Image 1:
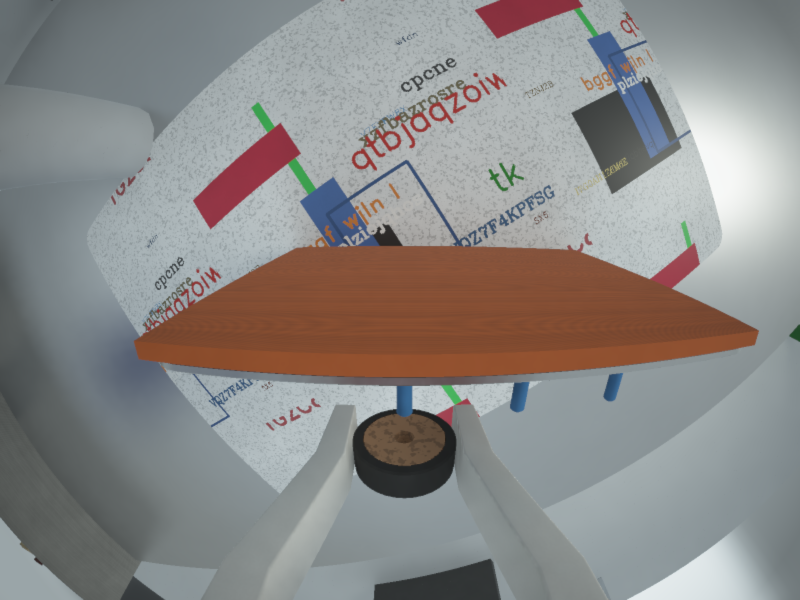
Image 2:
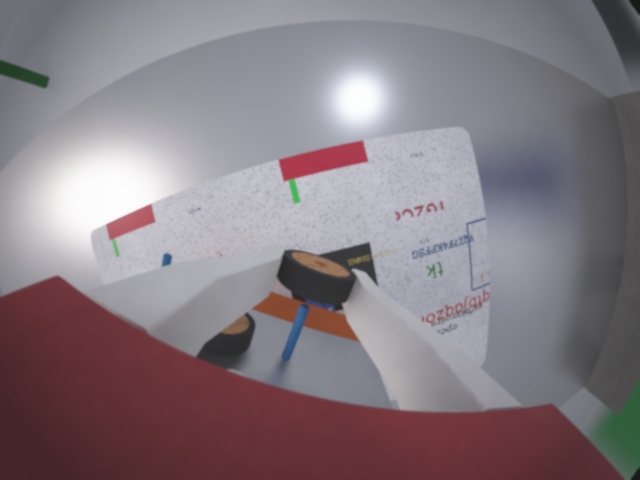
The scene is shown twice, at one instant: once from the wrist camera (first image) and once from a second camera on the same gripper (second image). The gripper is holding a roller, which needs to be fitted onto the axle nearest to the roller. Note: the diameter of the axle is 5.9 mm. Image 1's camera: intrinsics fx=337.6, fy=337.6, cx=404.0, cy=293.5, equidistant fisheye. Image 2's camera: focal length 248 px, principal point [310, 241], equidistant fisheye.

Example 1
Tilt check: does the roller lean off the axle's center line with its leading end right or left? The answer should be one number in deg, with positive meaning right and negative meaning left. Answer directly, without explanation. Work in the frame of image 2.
0

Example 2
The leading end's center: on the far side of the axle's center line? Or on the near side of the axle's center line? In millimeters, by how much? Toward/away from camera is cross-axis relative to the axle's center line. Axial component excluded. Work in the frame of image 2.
0.0 mm
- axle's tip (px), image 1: [404, 413]
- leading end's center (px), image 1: [404, 436]
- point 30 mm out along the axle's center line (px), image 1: [404, 468]
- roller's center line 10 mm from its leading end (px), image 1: [404, 454]
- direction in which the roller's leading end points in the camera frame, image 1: [0.00, -0.96, -0.28]
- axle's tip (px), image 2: [305, 305]
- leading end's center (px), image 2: [312, 286]
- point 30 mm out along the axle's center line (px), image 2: [323, 256]
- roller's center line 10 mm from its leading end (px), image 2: [318, 270]
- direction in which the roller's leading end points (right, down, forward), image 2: [-0.32, 0.93, 0.15]
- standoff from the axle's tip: 11.9 mm
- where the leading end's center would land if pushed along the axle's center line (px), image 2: [305, 305]
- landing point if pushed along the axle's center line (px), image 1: [404, 413]

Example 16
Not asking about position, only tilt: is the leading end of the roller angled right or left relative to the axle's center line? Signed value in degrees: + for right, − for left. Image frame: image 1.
0
